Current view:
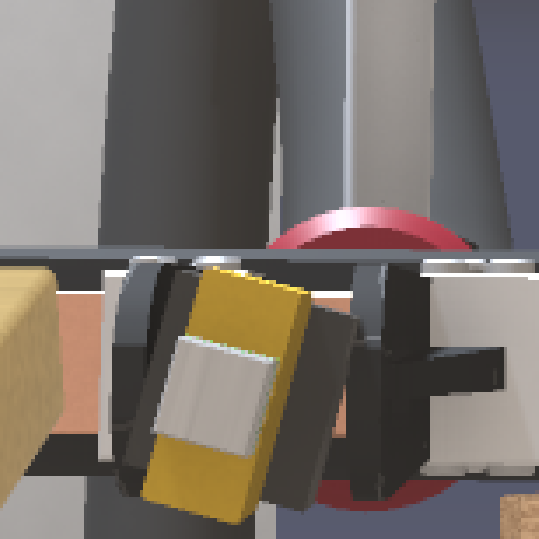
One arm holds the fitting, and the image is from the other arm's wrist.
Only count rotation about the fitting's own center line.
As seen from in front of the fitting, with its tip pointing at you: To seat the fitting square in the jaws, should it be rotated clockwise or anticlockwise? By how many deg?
14.3 degrees anticlockwise
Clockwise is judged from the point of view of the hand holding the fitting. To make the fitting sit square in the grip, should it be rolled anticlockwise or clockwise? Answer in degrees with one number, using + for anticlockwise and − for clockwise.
-14.3
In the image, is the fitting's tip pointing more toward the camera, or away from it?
toward
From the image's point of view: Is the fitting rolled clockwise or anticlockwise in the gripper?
clockwise
